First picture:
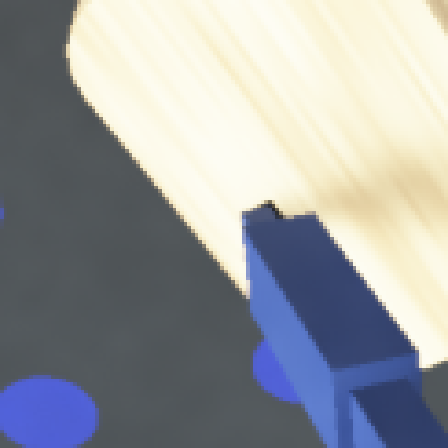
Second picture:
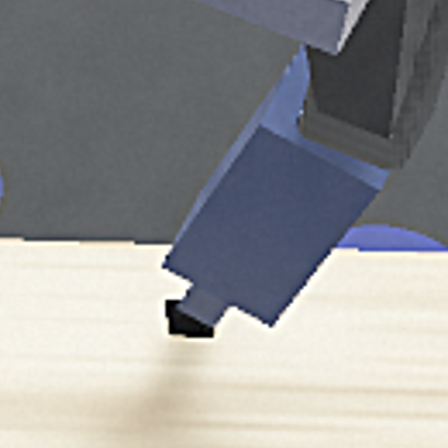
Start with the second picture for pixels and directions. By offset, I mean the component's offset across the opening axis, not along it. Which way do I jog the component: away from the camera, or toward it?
toward

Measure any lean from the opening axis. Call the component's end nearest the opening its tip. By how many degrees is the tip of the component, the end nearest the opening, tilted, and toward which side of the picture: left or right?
9° to the left

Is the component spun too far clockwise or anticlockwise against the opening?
clockwise

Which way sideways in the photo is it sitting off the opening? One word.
right

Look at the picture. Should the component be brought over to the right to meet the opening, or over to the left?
left

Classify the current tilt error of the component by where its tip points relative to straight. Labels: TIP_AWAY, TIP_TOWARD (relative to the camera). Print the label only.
TIP_AWAY
